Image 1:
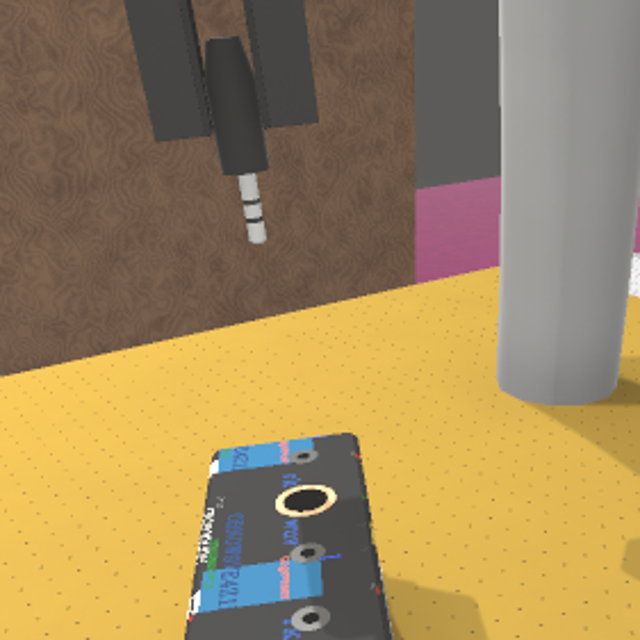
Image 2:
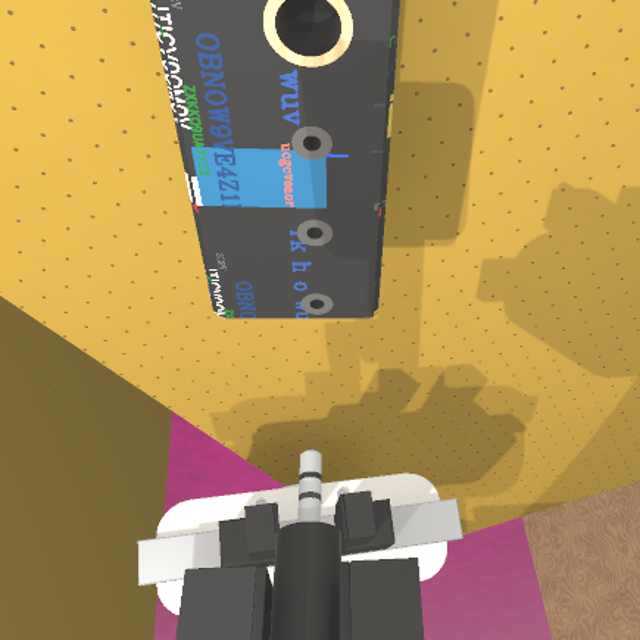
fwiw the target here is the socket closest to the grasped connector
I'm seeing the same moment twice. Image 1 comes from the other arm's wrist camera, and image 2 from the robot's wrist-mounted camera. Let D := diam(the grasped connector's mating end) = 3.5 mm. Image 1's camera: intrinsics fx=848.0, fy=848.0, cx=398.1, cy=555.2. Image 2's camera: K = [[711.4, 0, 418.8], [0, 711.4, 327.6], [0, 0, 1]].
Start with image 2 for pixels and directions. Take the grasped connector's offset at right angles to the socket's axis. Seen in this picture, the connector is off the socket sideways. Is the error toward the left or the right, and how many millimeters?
Toward the right, 1.7 mm
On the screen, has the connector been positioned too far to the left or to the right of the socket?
It has been positioned too far to the right.
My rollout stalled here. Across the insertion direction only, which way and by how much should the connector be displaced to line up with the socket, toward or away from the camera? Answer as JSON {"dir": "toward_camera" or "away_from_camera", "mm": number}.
{"dir": "toward_camera", "mm": 1.9}
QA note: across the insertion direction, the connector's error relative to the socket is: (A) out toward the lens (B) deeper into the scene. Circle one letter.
B
